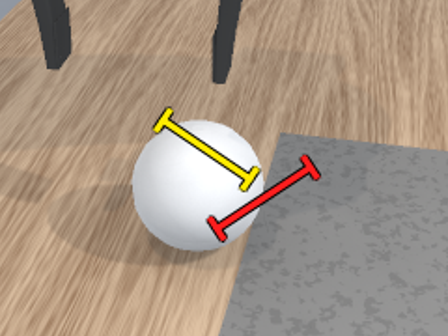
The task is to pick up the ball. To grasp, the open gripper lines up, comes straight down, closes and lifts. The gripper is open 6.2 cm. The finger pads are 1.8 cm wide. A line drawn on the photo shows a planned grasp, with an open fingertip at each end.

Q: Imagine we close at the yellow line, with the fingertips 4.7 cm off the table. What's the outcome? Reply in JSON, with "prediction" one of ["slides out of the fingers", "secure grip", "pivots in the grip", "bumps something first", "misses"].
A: {"prediction": "slides out of the fingers"}
